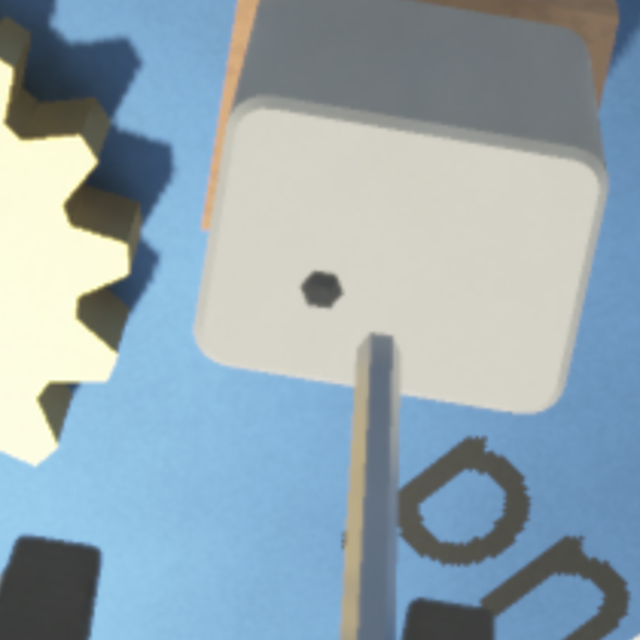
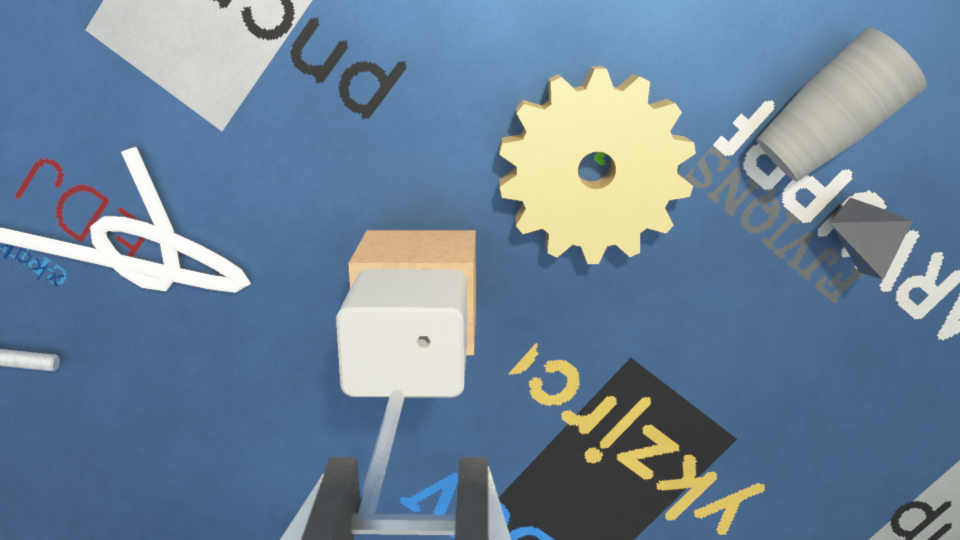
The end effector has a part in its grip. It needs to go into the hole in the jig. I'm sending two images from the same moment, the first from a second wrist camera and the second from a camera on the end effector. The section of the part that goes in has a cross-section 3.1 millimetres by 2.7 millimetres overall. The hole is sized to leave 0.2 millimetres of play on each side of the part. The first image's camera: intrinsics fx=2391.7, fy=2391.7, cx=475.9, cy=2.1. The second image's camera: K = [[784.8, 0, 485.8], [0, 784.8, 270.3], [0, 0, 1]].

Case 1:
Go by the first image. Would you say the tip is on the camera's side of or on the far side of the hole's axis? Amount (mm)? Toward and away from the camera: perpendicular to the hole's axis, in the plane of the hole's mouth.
camera's side, 4.3 mm
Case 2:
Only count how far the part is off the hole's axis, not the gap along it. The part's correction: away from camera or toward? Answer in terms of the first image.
Away from the camera.
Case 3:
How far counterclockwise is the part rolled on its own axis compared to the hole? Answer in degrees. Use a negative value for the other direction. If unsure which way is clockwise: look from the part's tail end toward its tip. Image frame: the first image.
0.0
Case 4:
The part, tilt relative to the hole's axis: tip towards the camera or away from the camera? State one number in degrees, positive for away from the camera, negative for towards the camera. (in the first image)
0.0
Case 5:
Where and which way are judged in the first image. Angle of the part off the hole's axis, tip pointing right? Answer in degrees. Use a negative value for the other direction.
-0.9
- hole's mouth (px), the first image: x=321, y=289
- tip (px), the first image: x=378, y=350
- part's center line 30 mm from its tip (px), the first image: x=369, y=589
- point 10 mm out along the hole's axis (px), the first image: x=314, y=349
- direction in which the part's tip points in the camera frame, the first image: [-0.02, -0.32, 0.95]
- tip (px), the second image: x=397, y=395
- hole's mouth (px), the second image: x=423, y=341
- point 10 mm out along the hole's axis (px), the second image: x=419, y=360
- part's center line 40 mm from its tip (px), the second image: x=366, y=509
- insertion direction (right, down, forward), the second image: [0.01, -0.32, 0.95]
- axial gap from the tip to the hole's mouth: 17.7 mm
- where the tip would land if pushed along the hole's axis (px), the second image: x=406, y=360
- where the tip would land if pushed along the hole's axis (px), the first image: x=386, y=244
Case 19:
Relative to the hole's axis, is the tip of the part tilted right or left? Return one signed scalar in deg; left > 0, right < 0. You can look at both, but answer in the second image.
-0.8
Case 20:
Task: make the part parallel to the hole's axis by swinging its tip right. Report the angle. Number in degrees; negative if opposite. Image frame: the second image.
-0.8
